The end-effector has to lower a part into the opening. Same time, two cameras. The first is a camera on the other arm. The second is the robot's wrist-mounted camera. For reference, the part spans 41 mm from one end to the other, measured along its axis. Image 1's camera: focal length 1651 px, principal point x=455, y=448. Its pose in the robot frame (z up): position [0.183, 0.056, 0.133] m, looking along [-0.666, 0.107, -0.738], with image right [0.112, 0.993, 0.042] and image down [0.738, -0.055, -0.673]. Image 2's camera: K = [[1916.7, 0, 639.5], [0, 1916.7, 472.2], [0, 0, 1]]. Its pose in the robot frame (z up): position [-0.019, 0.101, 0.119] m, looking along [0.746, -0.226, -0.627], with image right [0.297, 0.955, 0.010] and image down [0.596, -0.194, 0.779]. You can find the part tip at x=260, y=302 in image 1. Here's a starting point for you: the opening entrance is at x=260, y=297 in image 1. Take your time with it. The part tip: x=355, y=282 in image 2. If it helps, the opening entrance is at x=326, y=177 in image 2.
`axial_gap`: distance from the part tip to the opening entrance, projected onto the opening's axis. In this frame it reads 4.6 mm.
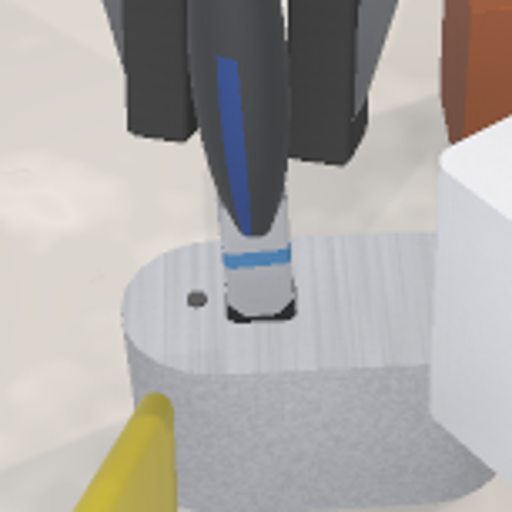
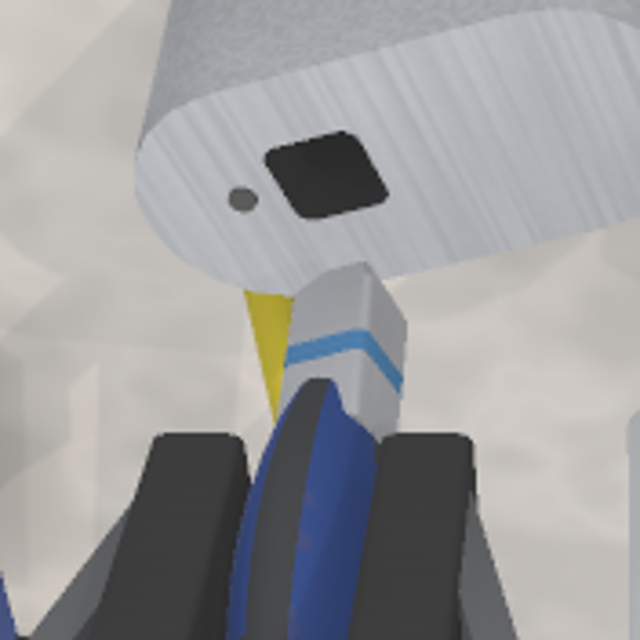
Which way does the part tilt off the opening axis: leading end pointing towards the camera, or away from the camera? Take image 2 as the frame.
towards
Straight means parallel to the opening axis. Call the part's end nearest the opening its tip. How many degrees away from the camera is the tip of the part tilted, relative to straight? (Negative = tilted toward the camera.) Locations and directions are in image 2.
-2°
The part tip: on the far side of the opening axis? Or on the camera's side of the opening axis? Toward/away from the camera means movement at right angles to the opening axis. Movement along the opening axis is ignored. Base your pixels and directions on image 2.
far side
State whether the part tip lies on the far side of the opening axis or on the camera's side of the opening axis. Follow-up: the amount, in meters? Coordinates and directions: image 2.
far side, 0.005 m
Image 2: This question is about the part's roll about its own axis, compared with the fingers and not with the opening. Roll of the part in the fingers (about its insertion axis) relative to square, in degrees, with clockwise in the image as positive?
-21°
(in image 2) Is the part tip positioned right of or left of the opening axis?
right
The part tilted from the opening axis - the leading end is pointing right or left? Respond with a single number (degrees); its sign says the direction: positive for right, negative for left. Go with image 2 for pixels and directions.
0
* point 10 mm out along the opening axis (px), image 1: x=256, y=219
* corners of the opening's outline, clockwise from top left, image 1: x=224, y=275, x=294, y=272, x=297, y=320, x=226, y=323
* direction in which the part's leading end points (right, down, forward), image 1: [-0.03, 0.65, 0.76]
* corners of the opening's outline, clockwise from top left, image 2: x=257, y=152, x=352, y=127, x=394, y=201, x=301, y=223
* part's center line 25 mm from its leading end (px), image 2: x=318, y=583
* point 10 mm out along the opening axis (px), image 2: x=312, y=281
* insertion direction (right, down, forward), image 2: [-0.01, -0.78, 0.63]
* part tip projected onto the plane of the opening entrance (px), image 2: x=360, y=235
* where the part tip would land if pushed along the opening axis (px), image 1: x=262, y=338
